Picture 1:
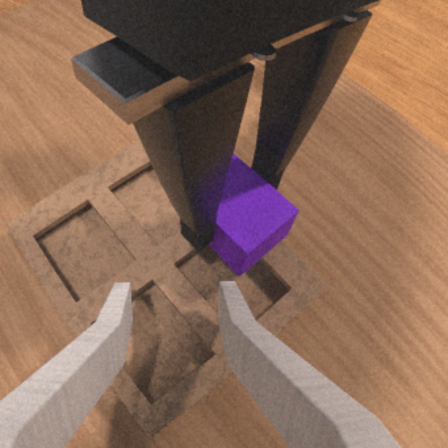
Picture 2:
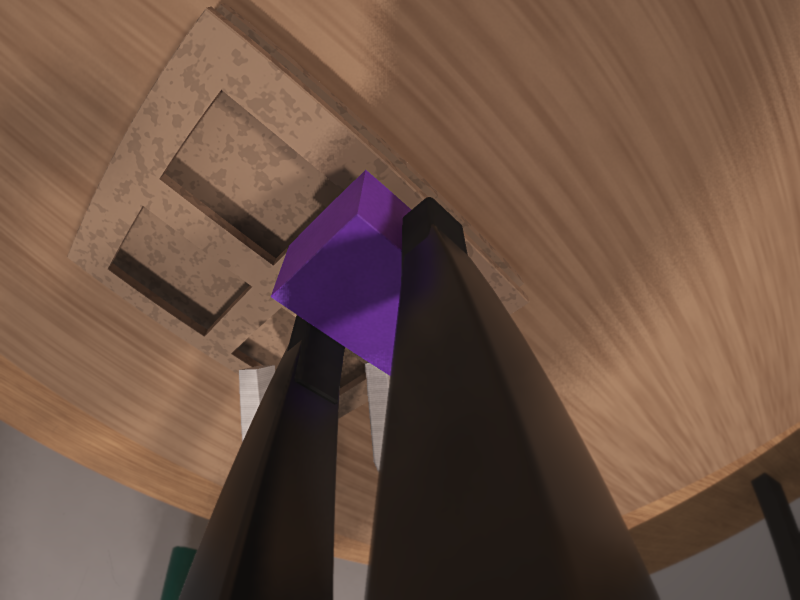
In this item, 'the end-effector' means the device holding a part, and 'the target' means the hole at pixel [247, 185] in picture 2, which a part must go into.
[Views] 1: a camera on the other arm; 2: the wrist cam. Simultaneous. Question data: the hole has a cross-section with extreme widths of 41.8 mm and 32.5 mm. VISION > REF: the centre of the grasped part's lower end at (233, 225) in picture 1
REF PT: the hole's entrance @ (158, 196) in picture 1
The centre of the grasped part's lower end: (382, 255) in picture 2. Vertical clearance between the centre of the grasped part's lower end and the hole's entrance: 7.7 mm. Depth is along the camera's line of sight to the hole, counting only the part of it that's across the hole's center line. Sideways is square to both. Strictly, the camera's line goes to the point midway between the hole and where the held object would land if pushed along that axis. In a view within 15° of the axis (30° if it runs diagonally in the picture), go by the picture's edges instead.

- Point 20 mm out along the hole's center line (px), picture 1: (155, 170)
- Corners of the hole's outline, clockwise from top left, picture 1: (107, 187), (159, 155), (212, 207), (157, 245)
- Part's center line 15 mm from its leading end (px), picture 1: (237, 206)
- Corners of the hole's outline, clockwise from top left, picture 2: (221, 89), (347, 194), (273, 265), (159, 178)
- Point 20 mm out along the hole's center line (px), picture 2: (222, 224)
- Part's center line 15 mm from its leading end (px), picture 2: (379, 292)
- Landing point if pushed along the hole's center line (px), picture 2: (383, 239)
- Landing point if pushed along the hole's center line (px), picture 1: (231, 233)

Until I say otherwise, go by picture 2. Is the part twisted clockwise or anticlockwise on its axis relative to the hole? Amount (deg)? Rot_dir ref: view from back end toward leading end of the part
1 degree anticlockwise

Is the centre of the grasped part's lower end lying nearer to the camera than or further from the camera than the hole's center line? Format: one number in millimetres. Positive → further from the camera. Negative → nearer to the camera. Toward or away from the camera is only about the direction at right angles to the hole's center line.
2.8

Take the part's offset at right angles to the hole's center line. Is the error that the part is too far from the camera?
Yes

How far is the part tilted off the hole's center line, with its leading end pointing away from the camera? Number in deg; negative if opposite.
0

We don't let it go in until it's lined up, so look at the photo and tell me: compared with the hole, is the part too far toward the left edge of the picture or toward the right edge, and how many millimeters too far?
Toward the right edge, 39.3 mm
